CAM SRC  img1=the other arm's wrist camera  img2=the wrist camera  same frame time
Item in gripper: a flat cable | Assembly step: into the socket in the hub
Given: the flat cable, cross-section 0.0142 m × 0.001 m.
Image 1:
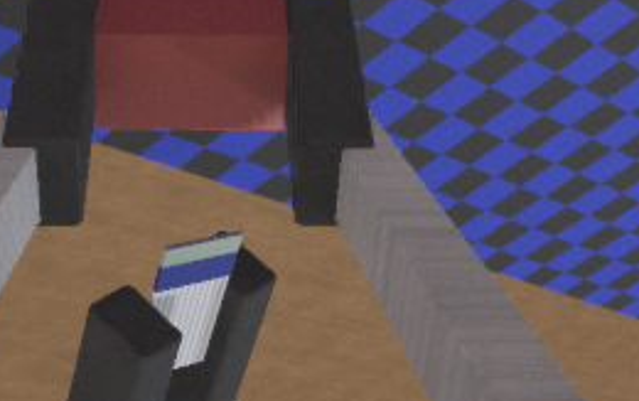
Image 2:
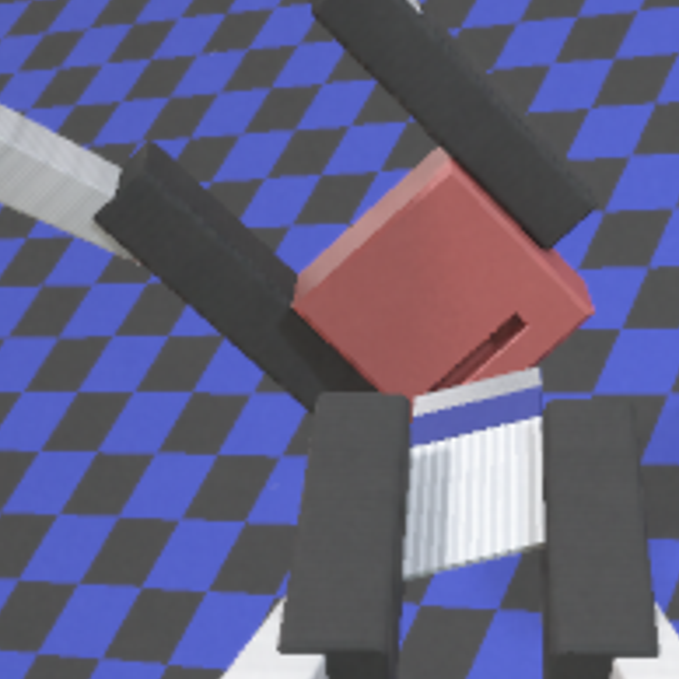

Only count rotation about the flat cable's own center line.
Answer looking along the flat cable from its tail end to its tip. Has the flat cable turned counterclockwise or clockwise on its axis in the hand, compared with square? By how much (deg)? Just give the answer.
18 degrees counterclockwise

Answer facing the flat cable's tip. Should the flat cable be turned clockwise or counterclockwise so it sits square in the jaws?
counterclockwise

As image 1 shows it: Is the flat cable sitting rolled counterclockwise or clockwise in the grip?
clockwise

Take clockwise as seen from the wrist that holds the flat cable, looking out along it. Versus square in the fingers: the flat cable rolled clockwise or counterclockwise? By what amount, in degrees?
18 degrees counterclockwise
